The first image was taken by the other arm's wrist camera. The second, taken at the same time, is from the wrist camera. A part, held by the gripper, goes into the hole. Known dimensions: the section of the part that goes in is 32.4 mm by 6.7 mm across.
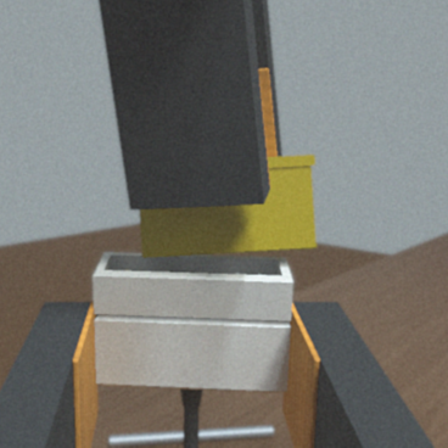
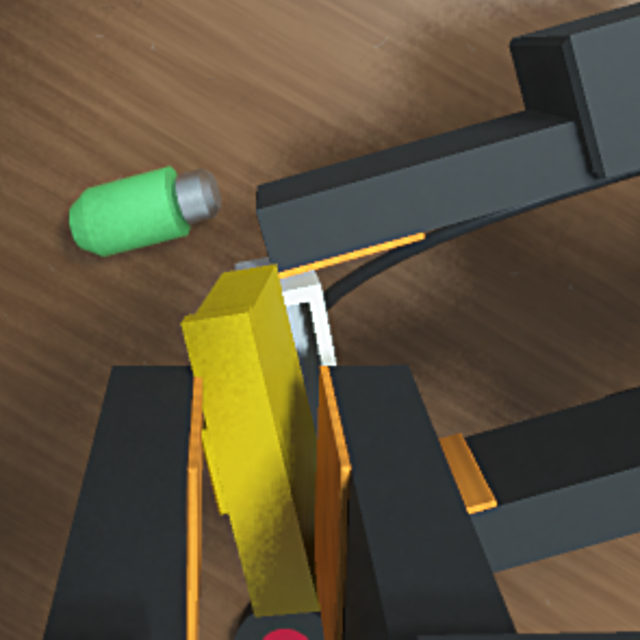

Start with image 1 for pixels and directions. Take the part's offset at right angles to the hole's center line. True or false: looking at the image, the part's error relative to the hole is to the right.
True
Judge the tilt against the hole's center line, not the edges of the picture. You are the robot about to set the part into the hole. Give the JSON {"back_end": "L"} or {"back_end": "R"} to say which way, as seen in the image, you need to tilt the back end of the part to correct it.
{"back_end": "R"}
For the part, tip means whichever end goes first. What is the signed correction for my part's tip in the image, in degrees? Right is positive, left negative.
-5°
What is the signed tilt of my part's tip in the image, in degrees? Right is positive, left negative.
5°
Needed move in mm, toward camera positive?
2.3 mm
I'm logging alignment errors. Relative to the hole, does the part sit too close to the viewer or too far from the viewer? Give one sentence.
It sits too far from the viewer.
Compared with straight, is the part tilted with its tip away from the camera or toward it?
It's tilted with its tip toward the camera.
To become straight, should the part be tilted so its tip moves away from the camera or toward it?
It should be tilted so its tip moves away from the camera.
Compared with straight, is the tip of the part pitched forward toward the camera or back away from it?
The tip is pitched forward toward the camera.
